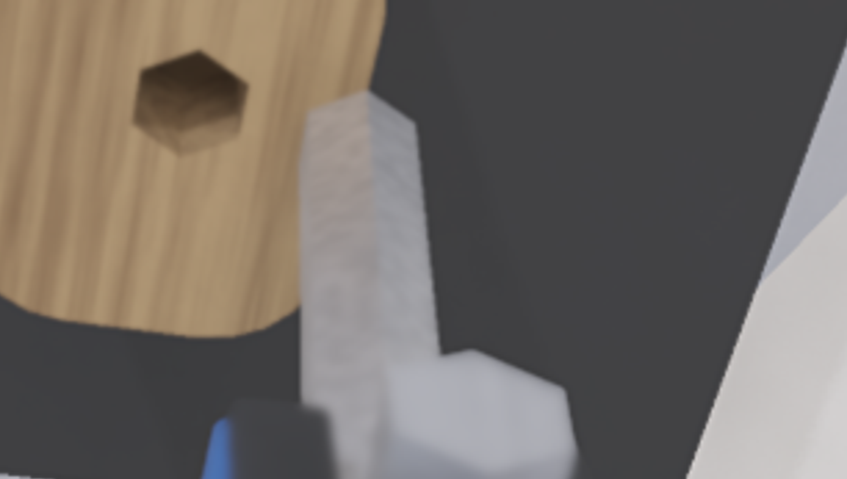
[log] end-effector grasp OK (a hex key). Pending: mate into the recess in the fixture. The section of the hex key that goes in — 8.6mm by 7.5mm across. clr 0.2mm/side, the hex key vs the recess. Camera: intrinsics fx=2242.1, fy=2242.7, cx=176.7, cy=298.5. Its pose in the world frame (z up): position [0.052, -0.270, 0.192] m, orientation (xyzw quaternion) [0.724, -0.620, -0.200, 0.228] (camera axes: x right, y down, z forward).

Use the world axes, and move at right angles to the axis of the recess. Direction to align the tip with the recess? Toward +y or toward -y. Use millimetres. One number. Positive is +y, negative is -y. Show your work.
Move to the right ≈ -11.6 mm, along [0.22, -0.98, 0.00]
Move away from the viewer ≈ -2.0 mm, along [-0.98, -0.22, 0.00]
y: -11.6 × -0.98 + -2.0 × -0.22 = 11.8 mm
=> +11.8
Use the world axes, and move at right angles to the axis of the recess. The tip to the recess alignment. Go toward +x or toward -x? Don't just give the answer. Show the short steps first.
Move to the right ≈ -11.6 mm, along [0.22, -0.98, 0.00]
Move away from the viewer ≈ -2.0 mm, along [-0.98, -0.22, 0.00]
x: -11.6 × 0.22 + -2.0 × -0.98 = -0.6 mm
=> -x
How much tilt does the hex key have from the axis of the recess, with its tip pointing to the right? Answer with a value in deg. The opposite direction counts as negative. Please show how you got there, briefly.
Tip at (356, 141)
30 mm back along its center line: (370, 387)
If it were straight, that would be at (385, 404)
The difference has a component of 14.7 px to the left
At about 16.98 px/mm, that's 14.7 / 16.98 = 0.9 mm
Its back end leans asin(0.9 / 30) = 2° that way, so its tip points to the right
=> +2
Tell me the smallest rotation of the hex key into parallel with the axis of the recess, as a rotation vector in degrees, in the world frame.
[2, -2, 0]
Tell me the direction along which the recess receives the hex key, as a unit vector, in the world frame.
[0.00, 0.00, -1.00]
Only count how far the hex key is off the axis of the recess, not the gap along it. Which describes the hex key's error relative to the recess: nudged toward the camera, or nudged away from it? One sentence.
It's nudged away from the camera.
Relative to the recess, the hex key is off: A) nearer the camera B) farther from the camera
B
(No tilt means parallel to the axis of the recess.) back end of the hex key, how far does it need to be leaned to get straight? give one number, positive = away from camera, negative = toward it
+2°
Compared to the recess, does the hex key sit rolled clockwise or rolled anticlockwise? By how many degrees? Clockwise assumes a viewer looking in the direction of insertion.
Anticlockwise, 2 deg
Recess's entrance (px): (190, 104)
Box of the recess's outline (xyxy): [132, 51, 248, 155]
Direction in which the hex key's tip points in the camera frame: [0.04, -0.54, 0.84]
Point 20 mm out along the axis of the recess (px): (189, 263)
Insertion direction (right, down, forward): [0.01, -0.58, 0.82]
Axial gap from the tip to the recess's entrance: 3.1 mm
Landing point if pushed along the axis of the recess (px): (353, 118)
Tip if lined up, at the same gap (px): (189, 126)
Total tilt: 3 deg
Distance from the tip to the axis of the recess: 11.7 mm
